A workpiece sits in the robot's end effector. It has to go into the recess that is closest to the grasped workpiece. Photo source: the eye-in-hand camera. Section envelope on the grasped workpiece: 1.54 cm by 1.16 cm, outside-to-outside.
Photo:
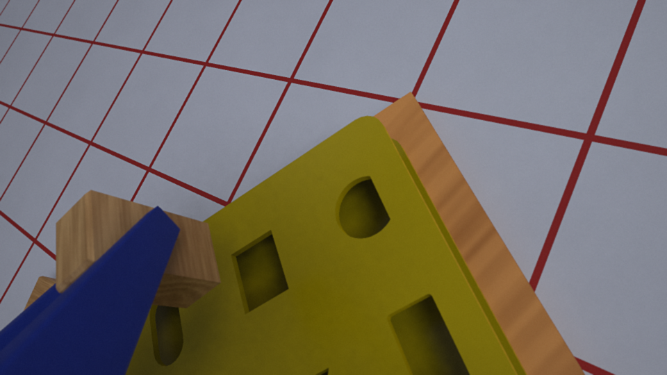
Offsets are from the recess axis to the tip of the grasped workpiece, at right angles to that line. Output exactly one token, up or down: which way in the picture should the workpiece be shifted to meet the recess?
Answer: up
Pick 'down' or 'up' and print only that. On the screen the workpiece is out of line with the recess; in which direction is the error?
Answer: down
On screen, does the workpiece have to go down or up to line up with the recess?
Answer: Up
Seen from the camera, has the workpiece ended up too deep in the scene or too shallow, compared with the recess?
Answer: Too shallow
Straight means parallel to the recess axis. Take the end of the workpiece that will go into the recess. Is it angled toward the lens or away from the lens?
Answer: Toward the lens
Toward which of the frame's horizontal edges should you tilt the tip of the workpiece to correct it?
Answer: Toward the bottom edge
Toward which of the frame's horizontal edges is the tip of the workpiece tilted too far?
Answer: Toward the top edge
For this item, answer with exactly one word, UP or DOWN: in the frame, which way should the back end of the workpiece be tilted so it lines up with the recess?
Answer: UP
